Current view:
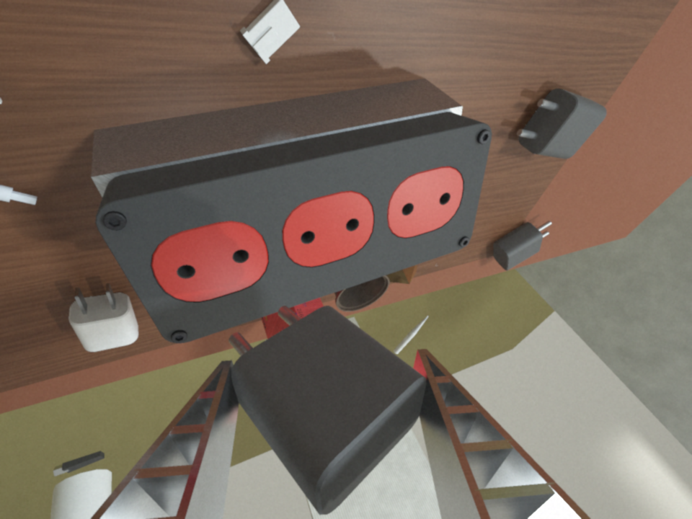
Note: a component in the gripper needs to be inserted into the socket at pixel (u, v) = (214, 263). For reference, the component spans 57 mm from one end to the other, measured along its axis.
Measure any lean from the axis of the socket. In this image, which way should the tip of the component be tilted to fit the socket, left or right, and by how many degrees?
Right, 19.2 degrees

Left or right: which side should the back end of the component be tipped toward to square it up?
Left

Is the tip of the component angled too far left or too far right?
Too far left

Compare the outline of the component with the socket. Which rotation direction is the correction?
Counterclockwise

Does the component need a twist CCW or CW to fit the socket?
It needs a 4.0° twist CCW.

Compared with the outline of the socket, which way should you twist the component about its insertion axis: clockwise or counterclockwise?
Twist it counterclockwise.

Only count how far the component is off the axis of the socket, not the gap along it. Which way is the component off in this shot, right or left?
It's off to the right.

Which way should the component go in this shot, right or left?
It should go left.

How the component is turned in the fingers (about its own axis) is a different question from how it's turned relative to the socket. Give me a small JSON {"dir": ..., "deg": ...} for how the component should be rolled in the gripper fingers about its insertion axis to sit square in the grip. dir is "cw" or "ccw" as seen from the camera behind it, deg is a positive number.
{"dir": "cw", "deg": 1.6}

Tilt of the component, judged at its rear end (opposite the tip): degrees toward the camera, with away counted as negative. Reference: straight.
2.0°

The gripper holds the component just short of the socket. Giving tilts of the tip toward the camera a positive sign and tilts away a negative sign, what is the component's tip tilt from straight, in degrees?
-2.0°

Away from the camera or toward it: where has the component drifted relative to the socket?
Away from it
